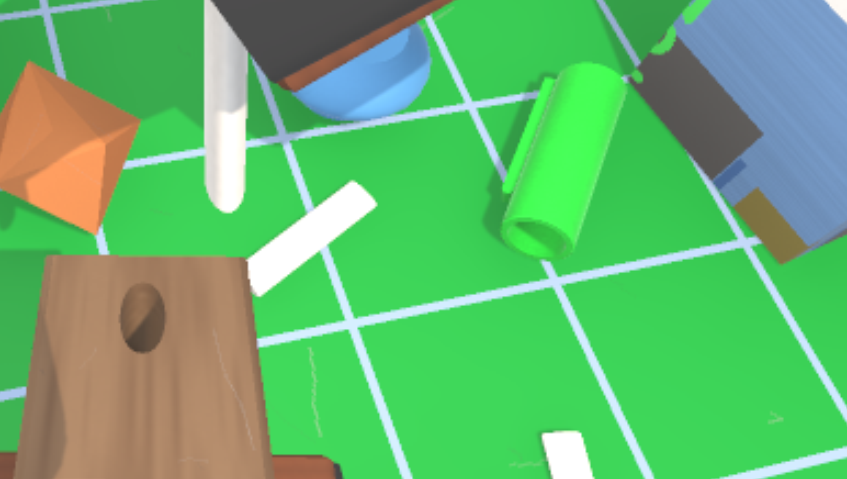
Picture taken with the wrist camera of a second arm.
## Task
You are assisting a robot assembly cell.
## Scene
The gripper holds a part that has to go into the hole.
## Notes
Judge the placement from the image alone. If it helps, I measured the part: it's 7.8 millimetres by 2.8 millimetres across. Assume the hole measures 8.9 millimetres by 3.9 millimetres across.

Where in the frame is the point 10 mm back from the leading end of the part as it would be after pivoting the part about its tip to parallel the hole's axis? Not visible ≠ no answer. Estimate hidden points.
(233, 52)
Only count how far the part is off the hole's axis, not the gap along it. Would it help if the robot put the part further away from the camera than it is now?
Yes
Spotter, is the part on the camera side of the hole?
Yes
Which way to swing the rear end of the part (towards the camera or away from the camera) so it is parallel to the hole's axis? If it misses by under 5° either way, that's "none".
none
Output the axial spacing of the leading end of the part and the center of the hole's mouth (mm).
17 mm
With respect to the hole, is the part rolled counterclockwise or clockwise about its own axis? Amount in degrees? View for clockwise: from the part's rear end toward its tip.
0.0°
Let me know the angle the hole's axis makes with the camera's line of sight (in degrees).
47.9°
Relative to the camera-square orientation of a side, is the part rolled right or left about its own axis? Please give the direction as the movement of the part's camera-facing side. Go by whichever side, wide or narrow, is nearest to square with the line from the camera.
Right
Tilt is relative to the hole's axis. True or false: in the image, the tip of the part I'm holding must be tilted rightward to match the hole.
False
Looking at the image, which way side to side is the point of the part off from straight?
Right
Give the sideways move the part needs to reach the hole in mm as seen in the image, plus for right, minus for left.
-6 mm
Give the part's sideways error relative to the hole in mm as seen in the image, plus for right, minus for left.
+6 mm
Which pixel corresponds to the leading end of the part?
(224, 180)
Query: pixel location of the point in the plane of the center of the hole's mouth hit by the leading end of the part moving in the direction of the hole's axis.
(213, 355)
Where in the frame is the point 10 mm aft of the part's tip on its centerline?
(225, 54)
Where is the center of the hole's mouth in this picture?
(142, 316)
